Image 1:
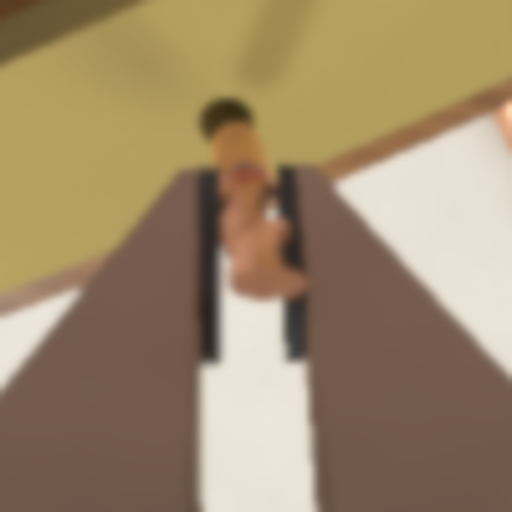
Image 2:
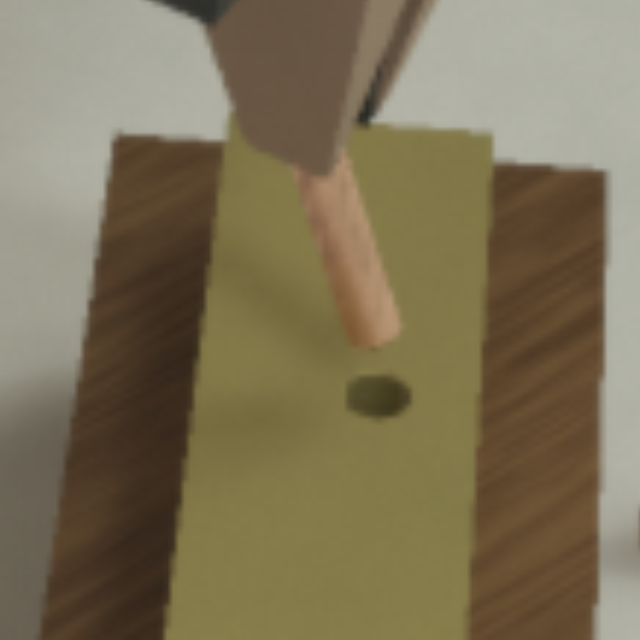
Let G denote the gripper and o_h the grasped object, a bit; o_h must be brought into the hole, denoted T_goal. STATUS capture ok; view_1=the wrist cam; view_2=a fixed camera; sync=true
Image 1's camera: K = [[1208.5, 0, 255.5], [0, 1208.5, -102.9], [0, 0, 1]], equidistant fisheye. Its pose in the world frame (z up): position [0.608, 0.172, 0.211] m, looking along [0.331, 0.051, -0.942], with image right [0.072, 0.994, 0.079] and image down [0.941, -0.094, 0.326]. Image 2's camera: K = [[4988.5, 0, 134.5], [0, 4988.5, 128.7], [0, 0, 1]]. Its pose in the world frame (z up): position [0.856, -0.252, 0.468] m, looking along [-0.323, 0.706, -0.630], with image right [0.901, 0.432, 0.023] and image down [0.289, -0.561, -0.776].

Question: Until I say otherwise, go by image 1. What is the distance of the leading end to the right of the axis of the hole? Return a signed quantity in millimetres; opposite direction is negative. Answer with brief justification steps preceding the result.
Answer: Leading end at [236, 145], hole at [226, 122]
Gap along the axis ≈ 8.3 mm
Pushed straight in, it lands at [232, 115]
Its miss has a component of 7.0 px to the right
Scale that way ≈ 6.98 px/mm
Offset = 7.0 / 6.98 = 1.0 mm
=> +1.0
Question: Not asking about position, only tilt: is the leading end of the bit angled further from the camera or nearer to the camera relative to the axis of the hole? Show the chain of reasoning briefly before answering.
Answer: If it were straight, the bit would be seen about 31° from end-on
It's seen about 11° from end-on
Its rear end leans 31 - 11 = 20° nearer to the camera, so its leading end points further from the camera
=> further
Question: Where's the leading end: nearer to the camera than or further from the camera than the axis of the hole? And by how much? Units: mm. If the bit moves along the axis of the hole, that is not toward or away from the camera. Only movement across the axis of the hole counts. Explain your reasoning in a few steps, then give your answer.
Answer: Image 1: leading end at [236, 145], hole at [226, 122]
Image 2: leading end at [375, 336], hole at [376, 394]
Let g be the gap along the axis, d the offset away from image 1's camera, and s the offset to the right in image 1
s ≈ 1.0 mm
In image 1 it looks 3.3 mm out along the axis: 0.5 g + 0.87 d = 3.3
In image 2 it looks 7.0 mm out along the axis: 0.74 g - 0.22 d + 0.63 s = 7.0
Solving: g = 8.3 mm, d = -1.0 mm
=> nearer, 1.0 mm
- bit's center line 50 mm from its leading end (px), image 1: [257, 239]
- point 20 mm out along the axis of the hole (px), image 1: [235, 198]
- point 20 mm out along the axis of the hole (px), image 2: [385, 270]
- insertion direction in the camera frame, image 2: [-0.02, 0.78, 0.63]
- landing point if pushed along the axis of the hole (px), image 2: [372, 387]
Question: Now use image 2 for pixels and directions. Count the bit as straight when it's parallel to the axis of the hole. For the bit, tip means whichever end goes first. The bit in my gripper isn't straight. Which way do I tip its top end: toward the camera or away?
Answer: Toward the camera.
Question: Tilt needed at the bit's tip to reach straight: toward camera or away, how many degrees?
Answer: Away, 8°
